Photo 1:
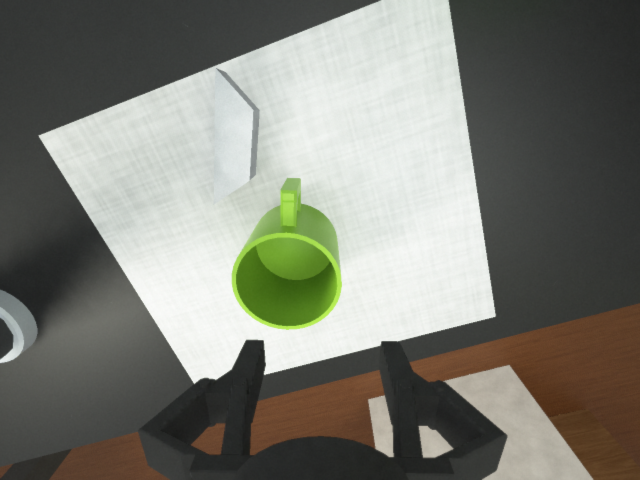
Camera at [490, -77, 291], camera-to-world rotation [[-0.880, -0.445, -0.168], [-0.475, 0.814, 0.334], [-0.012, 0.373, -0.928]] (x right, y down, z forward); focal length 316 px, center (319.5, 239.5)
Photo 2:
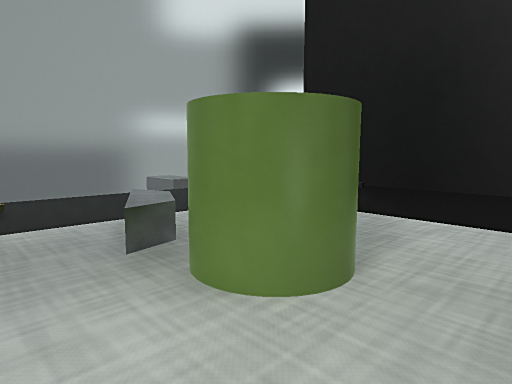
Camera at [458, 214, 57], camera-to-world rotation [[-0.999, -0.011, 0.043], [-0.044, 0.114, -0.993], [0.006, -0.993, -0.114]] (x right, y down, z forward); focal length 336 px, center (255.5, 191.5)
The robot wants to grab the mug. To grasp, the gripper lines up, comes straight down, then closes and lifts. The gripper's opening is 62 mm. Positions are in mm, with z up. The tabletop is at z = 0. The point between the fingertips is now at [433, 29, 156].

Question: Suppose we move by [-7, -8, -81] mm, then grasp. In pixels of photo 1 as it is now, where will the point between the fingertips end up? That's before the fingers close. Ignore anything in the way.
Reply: [335, 277]

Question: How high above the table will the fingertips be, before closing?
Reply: 75 mm

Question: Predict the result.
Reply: It's held firmly, and lifts cleanly.
